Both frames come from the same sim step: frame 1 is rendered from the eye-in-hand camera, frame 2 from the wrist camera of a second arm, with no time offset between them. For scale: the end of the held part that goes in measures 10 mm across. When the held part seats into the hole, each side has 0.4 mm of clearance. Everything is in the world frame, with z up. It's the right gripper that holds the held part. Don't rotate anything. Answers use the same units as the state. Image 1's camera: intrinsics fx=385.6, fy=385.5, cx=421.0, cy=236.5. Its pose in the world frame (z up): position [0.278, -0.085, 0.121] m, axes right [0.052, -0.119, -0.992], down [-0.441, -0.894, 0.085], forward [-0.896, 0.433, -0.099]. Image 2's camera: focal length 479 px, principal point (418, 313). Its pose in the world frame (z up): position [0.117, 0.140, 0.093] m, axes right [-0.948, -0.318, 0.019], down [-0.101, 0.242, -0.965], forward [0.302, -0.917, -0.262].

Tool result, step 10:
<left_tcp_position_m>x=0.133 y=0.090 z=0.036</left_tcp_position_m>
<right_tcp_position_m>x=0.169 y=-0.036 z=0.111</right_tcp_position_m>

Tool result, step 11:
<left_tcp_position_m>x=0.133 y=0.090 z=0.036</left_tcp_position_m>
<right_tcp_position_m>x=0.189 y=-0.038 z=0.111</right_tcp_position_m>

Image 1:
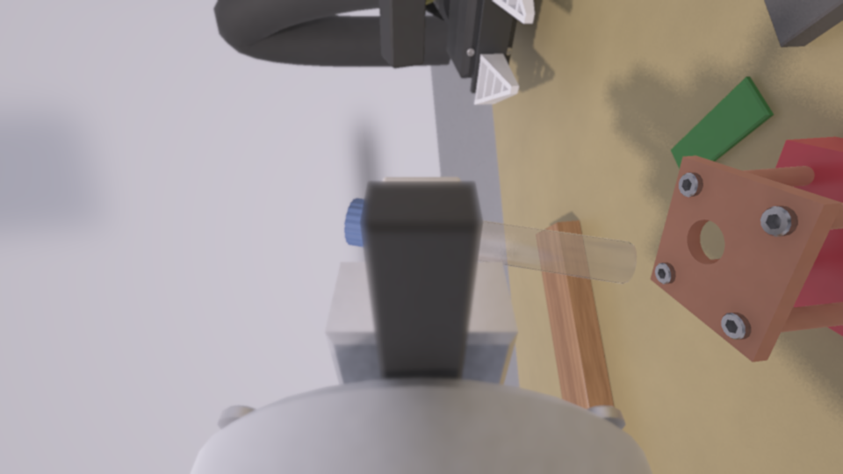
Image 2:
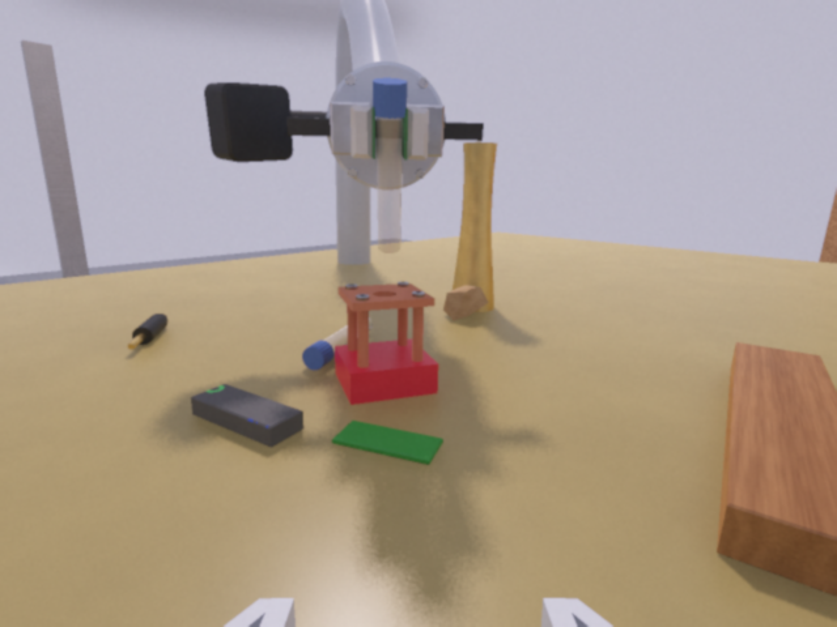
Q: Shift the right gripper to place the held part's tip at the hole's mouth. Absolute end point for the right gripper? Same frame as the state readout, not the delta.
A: x=0.190 y=-0.035 z=0.091

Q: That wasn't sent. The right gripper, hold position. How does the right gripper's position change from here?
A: x=0.000 y=0.000 z=0.000
